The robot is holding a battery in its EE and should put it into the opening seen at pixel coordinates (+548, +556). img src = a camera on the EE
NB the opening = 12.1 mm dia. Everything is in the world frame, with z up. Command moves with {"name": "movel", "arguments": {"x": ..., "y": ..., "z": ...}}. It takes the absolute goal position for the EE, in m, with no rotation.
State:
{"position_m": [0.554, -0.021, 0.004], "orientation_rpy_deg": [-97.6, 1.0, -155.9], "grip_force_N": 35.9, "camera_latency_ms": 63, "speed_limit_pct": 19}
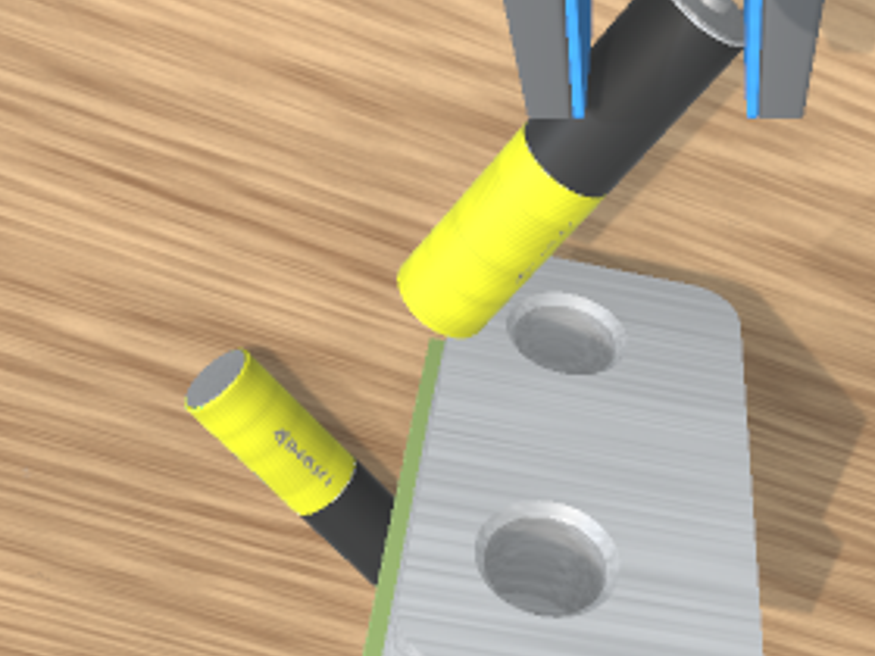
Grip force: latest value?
35.9 N
